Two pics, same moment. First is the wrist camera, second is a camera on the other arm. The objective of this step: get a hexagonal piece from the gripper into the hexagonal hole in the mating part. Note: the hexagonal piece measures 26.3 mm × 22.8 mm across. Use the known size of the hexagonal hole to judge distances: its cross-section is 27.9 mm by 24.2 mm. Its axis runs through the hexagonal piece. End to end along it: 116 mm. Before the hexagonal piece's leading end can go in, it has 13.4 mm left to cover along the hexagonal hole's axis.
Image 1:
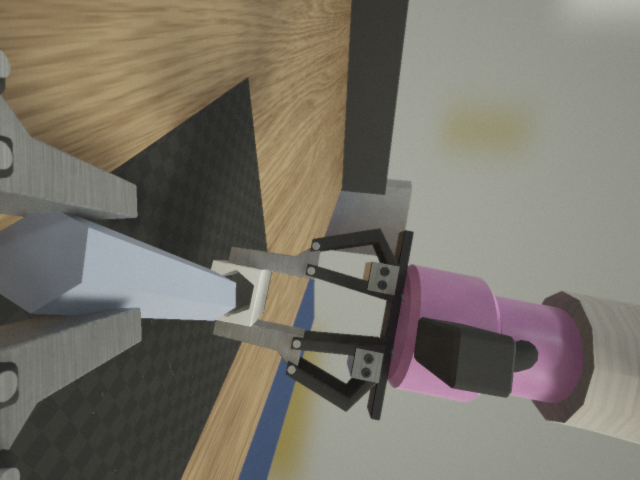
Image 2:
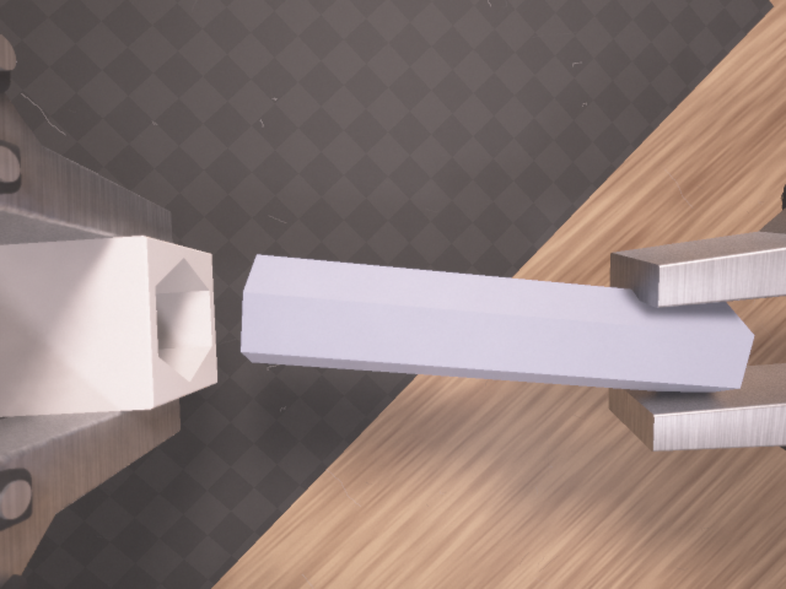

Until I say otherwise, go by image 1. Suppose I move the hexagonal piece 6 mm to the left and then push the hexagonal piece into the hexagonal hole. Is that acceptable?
Not yet. That move goes the wrong way. Swing the hexagonal piece's rear end 5.7° to the right and 9.4° toward the bottom of the picture, pivoting on its tip. Roll it 13.1° clockwise, as seen from its rear end. Shift the hexagonal piece 6 mm to the right. Then slide it straight in.
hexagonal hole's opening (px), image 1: (231, 293)
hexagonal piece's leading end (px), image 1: (215, 295)
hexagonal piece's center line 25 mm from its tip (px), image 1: (196, 291)
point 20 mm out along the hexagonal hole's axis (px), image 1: (223, 296)
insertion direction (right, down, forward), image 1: [-0.02, 0.06, 1.00]
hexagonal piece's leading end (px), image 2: (254, 309)
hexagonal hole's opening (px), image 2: (186, 319)
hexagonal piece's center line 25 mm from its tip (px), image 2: (360, 318)
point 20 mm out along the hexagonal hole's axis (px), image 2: (275, 314)
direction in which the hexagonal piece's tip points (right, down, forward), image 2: [-0.99, -0.09, -0.09]
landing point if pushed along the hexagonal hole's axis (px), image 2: (198, 313)
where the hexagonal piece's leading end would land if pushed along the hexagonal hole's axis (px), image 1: (221, 293)

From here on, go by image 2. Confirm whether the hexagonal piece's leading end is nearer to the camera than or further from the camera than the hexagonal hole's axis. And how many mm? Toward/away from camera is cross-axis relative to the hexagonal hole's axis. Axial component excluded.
6 mm further

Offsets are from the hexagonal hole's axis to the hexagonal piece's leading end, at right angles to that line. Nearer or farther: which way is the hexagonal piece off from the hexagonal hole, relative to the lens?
Farther

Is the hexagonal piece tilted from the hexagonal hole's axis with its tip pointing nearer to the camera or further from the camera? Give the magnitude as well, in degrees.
7.4° nearer
